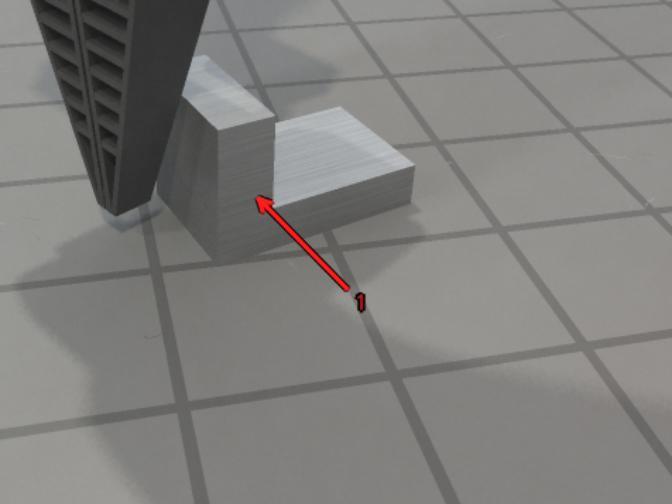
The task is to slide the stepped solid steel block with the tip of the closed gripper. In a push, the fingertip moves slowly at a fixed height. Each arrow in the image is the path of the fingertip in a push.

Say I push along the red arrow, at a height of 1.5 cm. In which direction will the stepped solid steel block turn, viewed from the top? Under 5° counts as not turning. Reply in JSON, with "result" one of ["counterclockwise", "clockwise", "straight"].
{"result": "clockwise"}
